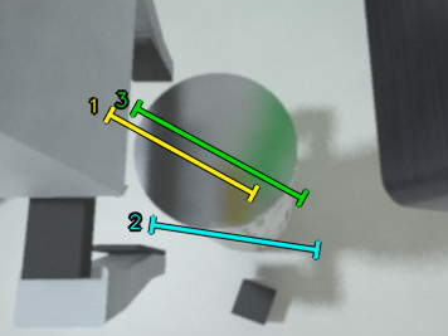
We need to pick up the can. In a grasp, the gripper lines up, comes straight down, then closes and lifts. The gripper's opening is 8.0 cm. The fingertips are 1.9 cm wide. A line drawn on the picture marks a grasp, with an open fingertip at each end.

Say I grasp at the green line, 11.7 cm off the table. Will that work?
Yes.
